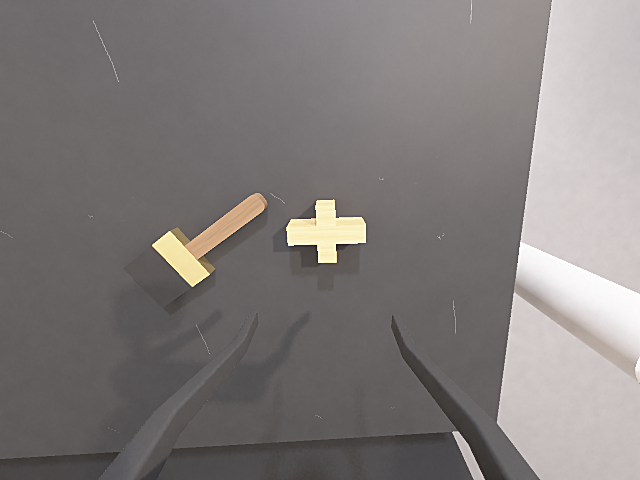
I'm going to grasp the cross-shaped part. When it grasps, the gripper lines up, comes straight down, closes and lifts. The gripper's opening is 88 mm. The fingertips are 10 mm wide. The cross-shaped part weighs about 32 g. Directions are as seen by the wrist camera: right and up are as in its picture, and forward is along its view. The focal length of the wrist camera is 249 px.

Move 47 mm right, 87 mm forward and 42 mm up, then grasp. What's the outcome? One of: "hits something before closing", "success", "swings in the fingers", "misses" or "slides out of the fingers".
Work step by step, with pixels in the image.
Open fingertips: (325, 249) and (412, 251)
Their height above the table: 5 mm
Way in: a finger hits the cross-shaped part at (321, 253).
Answer: hits something before closing

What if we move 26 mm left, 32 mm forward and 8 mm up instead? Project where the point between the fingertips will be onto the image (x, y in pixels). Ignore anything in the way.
(290, 297)

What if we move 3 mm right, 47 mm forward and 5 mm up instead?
(326, 295)

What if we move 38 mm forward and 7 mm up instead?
(323, 295)

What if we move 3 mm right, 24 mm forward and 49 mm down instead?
(327, 373)
